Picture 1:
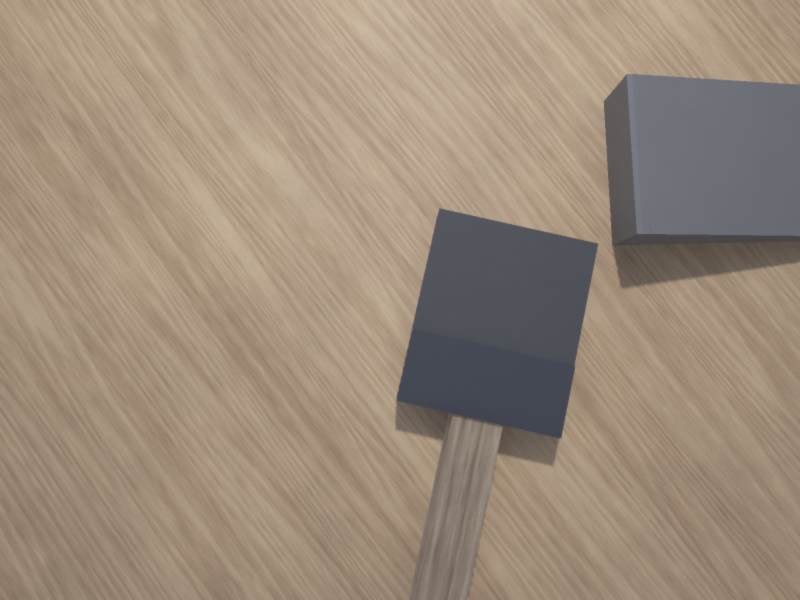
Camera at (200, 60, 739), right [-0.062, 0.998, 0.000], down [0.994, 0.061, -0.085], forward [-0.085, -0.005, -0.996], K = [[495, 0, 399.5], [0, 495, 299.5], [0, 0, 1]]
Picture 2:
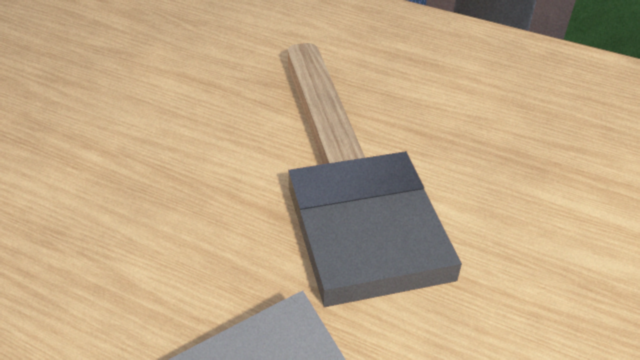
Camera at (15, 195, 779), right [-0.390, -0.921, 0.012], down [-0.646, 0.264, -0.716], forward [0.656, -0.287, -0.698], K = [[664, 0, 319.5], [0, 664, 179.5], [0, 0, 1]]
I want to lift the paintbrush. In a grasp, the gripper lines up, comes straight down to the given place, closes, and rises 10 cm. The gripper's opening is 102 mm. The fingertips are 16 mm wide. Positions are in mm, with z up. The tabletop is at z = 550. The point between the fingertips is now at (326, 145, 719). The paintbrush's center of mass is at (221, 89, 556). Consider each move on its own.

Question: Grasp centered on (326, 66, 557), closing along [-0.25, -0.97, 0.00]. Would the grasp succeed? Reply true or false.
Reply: true

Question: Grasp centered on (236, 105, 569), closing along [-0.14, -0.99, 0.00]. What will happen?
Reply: The fingers miss it, and close on air.

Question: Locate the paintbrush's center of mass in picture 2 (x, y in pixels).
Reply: (350, 176)

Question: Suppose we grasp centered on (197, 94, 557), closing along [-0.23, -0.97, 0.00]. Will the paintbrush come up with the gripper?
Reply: Yes.

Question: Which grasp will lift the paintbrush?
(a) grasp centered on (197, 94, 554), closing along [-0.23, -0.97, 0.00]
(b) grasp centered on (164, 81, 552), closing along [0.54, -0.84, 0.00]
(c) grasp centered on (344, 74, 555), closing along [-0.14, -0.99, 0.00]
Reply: (a)

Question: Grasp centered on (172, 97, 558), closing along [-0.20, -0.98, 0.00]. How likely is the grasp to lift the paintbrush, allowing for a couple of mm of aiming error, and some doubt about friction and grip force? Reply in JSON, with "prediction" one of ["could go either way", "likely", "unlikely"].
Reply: {"prediction": "likely"}
